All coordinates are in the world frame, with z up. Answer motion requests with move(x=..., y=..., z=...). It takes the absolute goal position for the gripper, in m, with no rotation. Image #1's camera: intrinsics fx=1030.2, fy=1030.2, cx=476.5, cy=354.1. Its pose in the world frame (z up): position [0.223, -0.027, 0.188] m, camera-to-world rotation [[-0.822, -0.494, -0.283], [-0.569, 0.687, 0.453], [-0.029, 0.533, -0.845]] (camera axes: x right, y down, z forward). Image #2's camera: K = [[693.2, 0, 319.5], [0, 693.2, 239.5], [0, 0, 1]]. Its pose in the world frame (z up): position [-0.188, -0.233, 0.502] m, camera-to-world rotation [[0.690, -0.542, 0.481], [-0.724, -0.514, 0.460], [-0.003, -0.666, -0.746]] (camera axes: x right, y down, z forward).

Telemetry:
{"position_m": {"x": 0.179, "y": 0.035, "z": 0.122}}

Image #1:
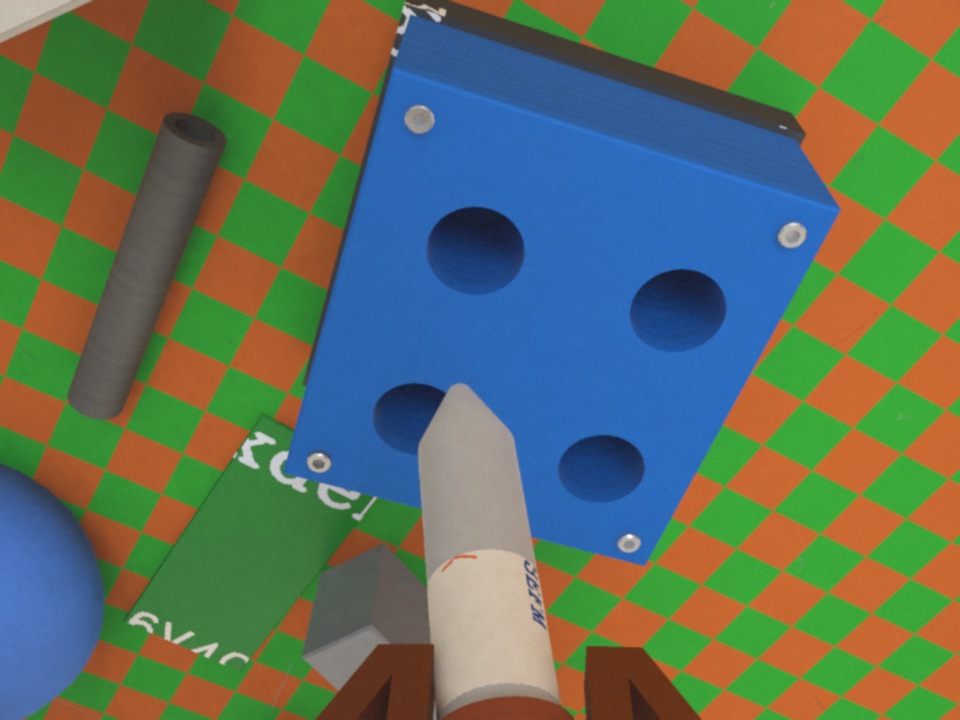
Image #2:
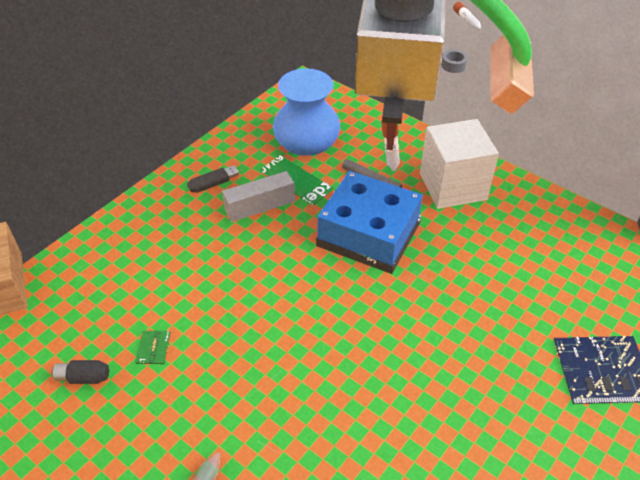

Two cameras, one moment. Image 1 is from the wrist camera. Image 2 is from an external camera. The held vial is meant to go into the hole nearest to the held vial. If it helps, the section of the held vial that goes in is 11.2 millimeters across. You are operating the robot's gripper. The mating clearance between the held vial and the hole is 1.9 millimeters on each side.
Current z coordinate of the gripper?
0.122
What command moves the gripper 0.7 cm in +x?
move(x=0.186, y=0.035, z=0.122)
